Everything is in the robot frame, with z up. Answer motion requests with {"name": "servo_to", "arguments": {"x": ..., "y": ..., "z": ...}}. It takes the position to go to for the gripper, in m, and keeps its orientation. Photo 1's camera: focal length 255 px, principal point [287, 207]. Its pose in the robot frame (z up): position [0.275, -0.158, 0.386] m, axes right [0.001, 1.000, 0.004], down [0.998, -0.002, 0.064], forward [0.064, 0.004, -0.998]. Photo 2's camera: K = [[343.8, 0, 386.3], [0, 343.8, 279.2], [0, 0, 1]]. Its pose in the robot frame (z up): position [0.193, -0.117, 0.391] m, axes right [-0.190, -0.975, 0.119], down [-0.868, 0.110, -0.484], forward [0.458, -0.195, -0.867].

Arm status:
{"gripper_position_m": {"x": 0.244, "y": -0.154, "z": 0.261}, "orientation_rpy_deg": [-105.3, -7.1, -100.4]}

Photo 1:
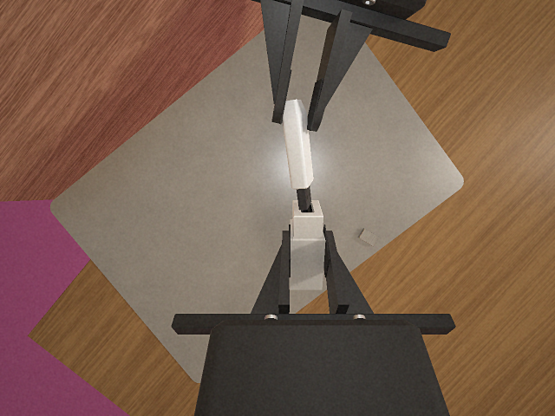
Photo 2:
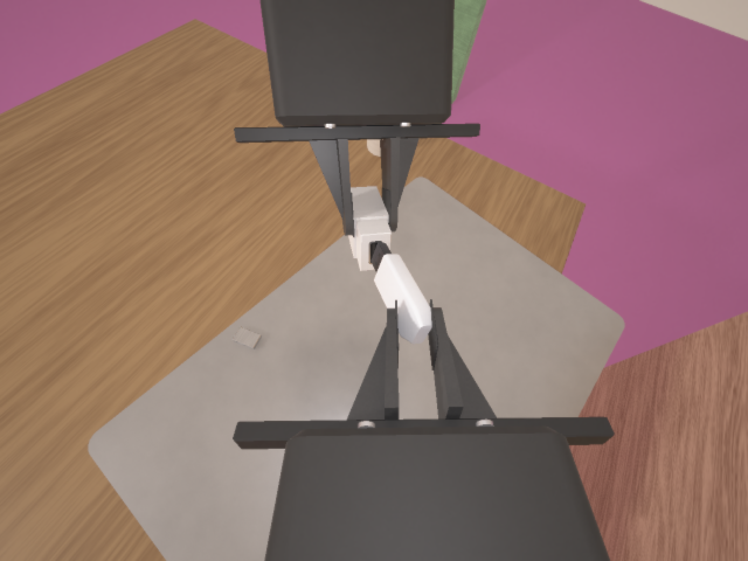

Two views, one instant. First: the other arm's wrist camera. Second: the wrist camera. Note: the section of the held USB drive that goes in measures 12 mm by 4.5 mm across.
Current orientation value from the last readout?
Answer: [-105.3, -7.1, -100.4]
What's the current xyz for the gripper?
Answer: {"x": 0.244, "y": -0.154, "z": 0.261}
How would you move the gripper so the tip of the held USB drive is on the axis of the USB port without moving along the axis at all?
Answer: {"name": "servo_to", "arguments": {"x": 0.244, "y": -0.153, "z": 0.260}}
